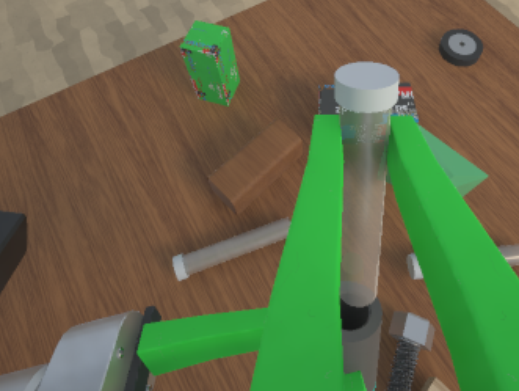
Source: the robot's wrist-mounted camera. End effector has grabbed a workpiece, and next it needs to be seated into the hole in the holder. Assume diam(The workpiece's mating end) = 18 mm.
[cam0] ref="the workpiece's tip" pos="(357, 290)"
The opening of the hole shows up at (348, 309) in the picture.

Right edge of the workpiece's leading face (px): (374, 292)
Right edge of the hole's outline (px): (369, 311)
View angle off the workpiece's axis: 37 degrees
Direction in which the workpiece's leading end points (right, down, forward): [0.02, 0.88, 0.48]
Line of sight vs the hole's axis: 35 degrees
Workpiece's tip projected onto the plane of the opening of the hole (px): (356, 298)
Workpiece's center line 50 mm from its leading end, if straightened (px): (360, 209)
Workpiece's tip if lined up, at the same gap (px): (348, 301)

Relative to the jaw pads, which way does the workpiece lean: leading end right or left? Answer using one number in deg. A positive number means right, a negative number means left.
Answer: +2

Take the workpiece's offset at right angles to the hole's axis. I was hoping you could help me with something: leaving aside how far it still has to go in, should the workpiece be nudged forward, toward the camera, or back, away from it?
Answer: forward
